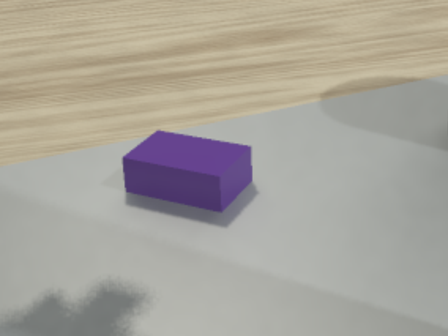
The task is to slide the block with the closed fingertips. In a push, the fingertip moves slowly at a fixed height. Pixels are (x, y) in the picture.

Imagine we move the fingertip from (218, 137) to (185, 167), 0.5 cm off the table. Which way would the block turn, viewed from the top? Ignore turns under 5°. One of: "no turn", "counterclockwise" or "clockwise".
counterclockwise
